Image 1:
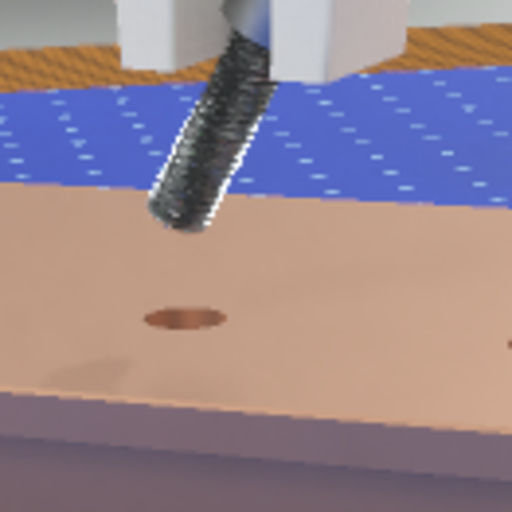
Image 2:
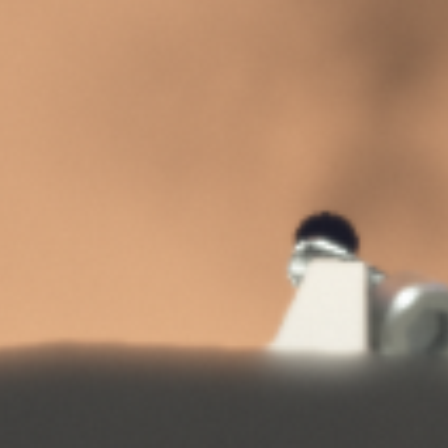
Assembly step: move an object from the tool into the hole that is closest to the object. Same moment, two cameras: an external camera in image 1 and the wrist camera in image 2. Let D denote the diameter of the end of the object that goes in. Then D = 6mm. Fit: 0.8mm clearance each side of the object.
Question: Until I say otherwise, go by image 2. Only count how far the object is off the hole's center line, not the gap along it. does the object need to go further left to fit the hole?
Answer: no
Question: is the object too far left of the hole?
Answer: yes
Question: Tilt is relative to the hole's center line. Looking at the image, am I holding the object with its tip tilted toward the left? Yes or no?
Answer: Yes
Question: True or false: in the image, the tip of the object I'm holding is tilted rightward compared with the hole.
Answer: False
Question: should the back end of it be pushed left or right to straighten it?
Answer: left
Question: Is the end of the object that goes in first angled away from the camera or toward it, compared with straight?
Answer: away
